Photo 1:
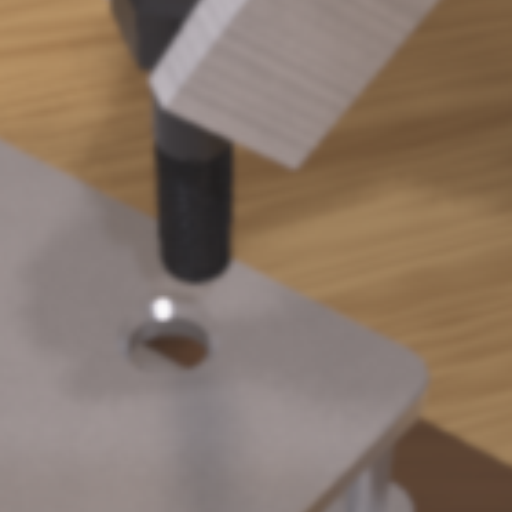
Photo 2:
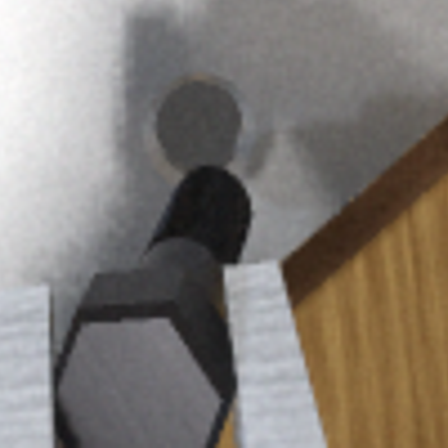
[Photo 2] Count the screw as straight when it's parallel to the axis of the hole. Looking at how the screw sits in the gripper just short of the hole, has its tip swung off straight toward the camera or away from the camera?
Its tip has swung 4° away from the camera.

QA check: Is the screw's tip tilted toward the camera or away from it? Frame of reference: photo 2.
The tip is tilted 4° away from the camera.

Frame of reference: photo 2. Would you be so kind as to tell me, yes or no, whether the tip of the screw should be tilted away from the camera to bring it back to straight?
No

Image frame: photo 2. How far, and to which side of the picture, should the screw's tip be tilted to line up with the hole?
12° to the left

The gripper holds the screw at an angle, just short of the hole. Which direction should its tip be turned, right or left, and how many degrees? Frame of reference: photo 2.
Left, 12 degrees

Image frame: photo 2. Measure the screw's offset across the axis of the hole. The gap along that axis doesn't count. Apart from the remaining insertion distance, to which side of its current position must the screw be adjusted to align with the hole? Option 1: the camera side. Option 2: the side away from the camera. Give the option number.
1
